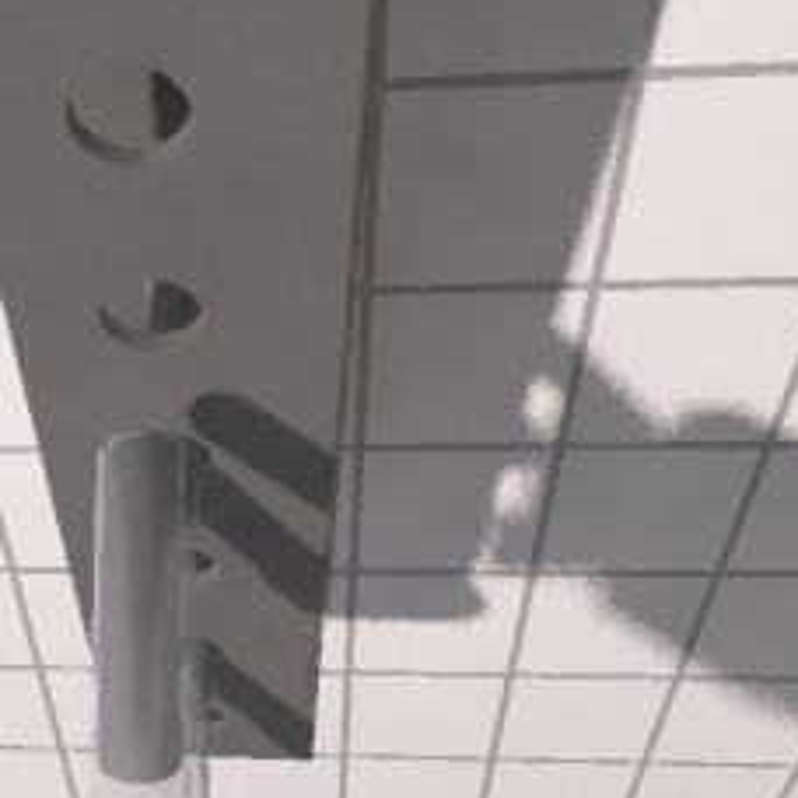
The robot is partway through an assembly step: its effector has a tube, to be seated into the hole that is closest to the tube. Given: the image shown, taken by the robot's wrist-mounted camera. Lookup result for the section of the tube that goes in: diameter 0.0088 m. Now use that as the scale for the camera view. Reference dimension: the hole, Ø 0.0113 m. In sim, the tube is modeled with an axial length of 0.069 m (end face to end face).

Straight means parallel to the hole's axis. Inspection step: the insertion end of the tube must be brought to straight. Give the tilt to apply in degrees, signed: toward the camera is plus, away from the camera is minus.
9°

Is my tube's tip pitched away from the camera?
Yes.

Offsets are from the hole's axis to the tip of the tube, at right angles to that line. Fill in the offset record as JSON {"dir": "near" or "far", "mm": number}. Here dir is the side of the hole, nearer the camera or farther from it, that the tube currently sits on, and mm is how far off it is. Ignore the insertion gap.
{"dir": "far", "mm": 5.9}
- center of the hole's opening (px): (151, 316)
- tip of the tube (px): (139, 454)
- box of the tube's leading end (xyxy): [102, 427, 177, 480]
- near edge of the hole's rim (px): (154, 279)
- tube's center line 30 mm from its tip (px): (139, 689)
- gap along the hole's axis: 13.8 mm
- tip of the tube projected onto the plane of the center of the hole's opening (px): (149, 352)
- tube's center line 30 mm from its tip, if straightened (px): (115, 712)
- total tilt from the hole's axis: 10°
